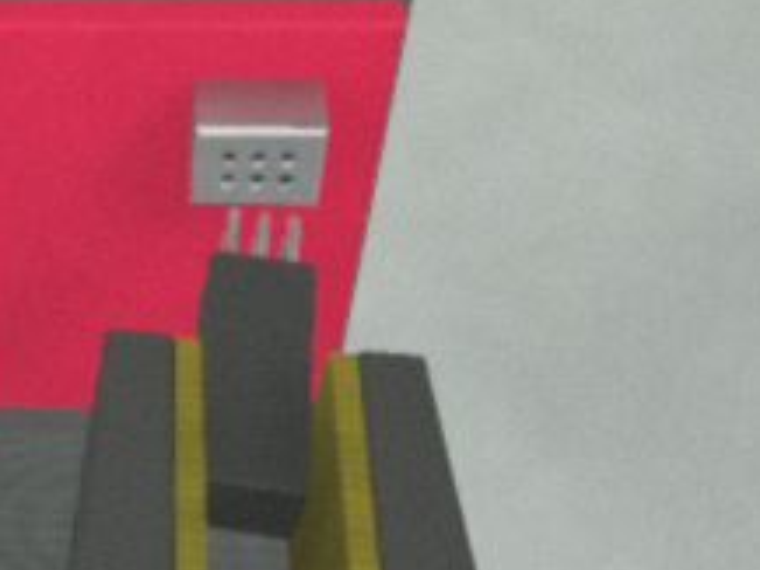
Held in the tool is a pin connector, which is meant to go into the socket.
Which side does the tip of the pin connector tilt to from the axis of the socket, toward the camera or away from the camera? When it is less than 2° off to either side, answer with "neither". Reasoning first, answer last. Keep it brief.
If it were straight, the pin connector would be seen about 43° from end-on
It's seen about 42° from end-on
Its tail end leans 43 - 42 = 1° toward the camera, so its tip points away from the camera
Answer: neither
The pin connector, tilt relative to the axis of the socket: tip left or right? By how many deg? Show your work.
Tip at (260, 227)
30 mm back along its center line: (241, 496)
If it were straight, that would be at (276, 501)
The difference has a component of 34.6 px left
At about 13.73 px/mm, that's 34.6 / 13.73 = 2.5 mm
Its tail end leans asin(2.5 / 30) = 5° that way, so its tip points right
Answer: 5° right
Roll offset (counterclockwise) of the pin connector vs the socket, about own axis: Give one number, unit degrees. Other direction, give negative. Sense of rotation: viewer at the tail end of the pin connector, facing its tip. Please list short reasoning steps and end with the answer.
Across its tip, its midline runs from (227, 222) to (294, 232)
Matched to the socket, that would run from (226, 224) to (295, 229)
So it's rolled about 5° clockwise
Answer: -5
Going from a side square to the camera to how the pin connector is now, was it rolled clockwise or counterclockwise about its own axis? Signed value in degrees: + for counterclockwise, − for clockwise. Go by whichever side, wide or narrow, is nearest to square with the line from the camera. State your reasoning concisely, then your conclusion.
Across its tip, its midline runs from (227, 222) to (294, 232)
Square to the camera, that would run from (226, 225) to (295, 228)
So it's rolled about 8° clockwise
Answer: -8
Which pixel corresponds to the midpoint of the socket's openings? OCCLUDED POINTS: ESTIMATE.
(257, 169)
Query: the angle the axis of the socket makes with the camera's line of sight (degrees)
41
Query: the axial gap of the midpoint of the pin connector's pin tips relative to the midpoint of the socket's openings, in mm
7.6
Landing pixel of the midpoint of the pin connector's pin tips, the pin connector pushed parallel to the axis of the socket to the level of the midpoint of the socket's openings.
(257, 169)
